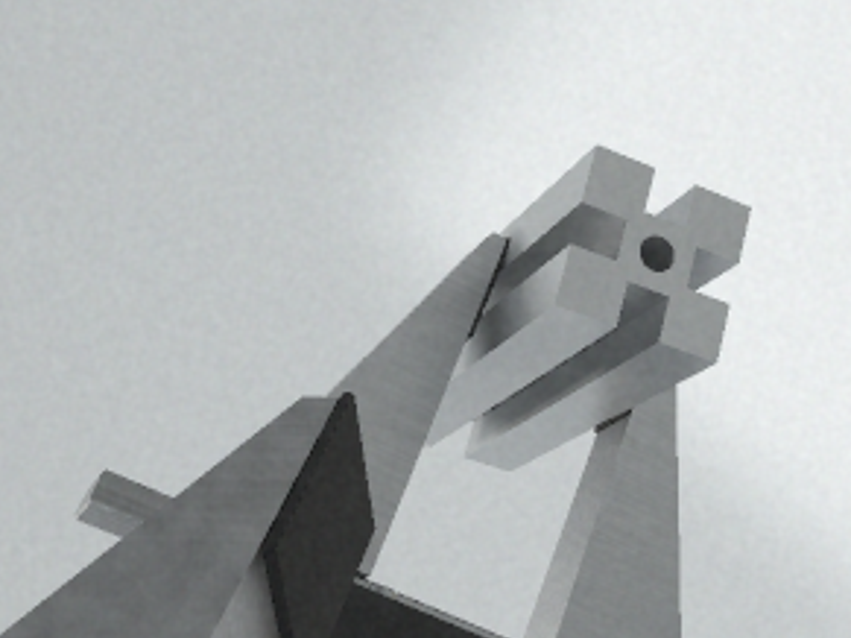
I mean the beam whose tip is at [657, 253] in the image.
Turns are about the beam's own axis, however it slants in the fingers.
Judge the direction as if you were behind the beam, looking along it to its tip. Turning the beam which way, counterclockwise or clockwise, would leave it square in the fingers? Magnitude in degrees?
counterclockwise, 7°

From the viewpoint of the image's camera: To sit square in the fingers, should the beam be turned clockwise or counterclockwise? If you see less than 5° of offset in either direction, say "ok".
clockwise
